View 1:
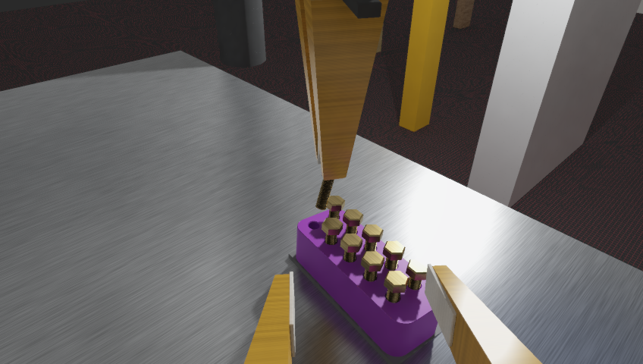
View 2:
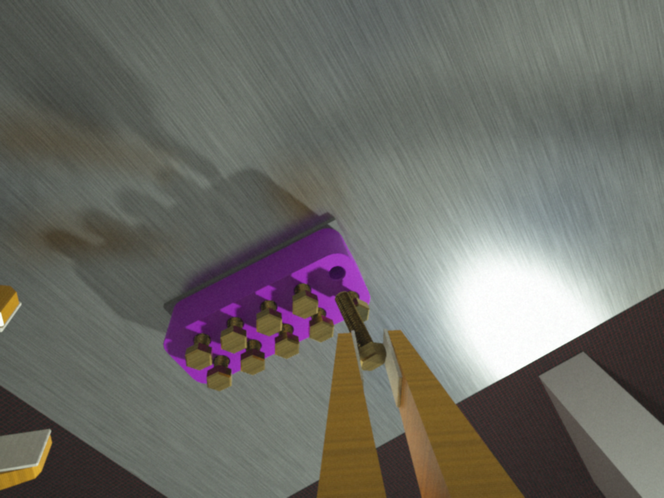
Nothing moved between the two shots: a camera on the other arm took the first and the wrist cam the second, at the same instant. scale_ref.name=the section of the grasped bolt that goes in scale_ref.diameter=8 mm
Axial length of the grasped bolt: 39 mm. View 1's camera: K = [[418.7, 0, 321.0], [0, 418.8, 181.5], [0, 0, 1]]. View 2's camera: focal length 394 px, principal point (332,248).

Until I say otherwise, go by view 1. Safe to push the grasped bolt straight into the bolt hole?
No. Tilt the grasped bolt's tail end 11 degrees to the left and 13 degrees nearer to the camera, pivoting on its tip. Move the grasped bolt 3.8 mm to the left and 0.7 mm nearer to the camera. Then push it straight in.

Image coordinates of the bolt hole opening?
(313,225)

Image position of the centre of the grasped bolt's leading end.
(320,207)

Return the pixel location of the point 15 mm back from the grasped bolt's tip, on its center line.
(326,188)

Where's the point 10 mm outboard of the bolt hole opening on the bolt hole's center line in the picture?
(314,213)

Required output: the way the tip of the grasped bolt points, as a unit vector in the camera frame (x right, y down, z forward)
[-0.25, 0.92, 0.31]

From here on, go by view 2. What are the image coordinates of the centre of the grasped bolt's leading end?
(341,296)

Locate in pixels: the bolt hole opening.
(336,273)

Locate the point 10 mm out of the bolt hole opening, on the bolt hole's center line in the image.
(340,284)

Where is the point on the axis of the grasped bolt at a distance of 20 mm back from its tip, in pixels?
(357,328)

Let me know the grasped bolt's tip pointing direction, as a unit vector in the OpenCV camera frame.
[-0.33, -0.64, 0.69]

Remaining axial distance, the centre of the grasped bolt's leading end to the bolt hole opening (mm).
15.3 mm

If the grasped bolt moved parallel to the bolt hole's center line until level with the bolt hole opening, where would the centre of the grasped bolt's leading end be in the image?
(336,279)

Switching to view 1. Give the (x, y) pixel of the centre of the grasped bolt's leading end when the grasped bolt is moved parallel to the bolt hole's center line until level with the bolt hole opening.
(319,224)
